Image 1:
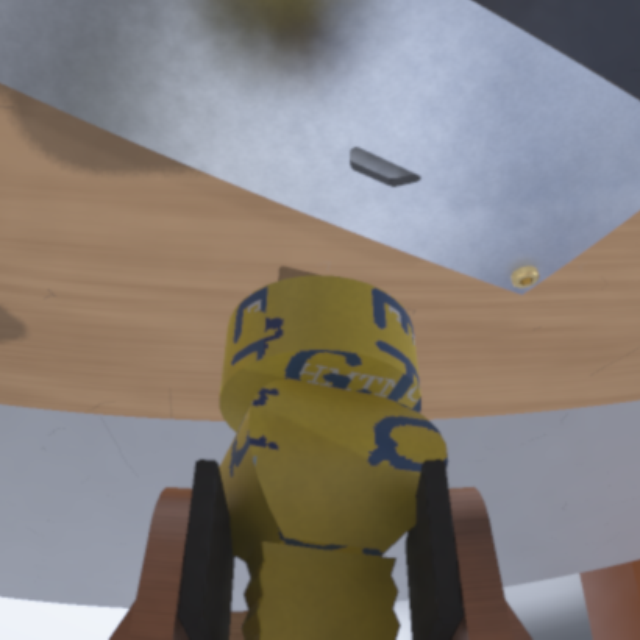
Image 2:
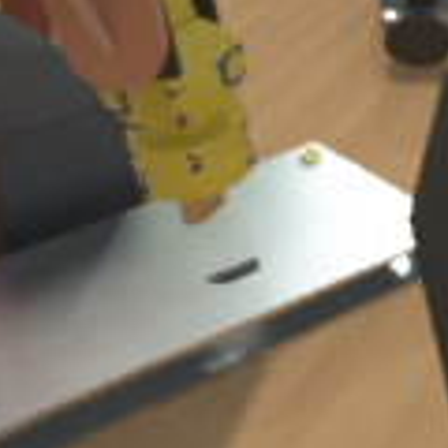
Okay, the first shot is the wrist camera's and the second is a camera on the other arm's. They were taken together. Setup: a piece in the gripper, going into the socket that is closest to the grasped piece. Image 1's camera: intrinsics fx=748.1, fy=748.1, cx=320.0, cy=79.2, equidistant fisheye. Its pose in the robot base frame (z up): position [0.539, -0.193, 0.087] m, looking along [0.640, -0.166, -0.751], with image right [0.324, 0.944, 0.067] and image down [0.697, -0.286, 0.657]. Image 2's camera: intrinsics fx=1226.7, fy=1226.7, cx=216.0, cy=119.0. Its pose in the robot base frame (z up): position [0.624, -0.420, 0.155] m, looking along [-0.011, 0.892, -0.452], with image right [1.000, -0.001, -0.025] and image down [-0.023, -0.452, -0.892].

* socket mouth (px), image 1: (381, 170)
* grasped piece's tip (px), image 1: (320, 282)
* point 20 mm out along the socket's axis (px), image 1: (398, 279)
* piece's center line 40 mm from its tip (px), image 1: (320, 567)
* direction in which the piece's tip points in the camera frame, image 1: [0.00, -0.51, 0.86]
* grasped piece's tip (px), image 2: (209, 211)
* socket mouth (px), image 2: (236, 272)
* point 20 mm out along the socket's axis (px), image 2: (234, 189)
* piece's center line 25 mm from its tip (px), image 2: (179, 98)
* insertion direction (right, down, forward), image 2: [0.03, 0.89, 0.45]
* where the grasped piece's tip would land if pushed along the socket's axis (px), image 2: (212, 300)
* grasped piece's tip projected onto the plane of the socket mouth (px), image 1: (311, 167)
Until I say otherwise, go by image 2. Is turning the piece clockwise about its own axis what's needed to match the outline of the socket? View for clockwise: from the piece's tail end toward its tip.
yes
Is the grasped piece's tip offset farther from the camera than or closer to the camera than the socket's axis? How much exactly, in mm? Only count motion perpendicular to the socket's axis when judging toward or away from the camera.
closer, 9.5 mm
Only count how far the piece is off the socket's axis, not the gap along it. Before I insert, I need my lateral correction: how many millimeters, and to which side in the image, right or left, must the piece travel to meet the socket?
5.0 mm, right
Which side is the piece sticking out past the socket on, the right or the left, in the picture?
left
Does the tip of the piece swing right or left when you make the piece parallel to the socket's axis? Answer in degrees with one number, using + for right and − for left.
-11
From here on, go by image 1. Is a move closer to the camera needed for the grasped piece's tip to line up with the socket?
no
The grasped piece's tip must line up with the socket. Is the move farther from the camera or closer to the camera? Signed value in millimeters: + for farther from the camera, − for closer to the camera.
+2.6
